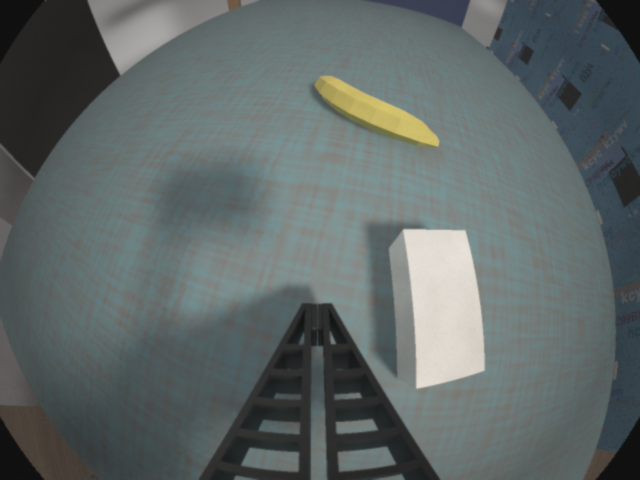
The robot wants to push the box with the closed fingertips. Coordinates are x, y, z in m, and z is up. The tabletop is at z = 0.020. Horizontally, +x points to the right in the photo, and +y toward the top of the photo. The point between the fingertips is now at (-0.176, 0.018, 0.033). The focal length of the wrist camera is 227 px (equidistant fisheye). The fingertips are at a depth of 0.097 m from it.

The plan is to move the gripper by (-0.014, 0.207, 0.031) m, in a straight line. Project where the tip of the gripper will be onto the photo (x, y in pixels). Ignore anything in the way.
(303, 48)

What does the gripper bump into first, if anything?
Nothing
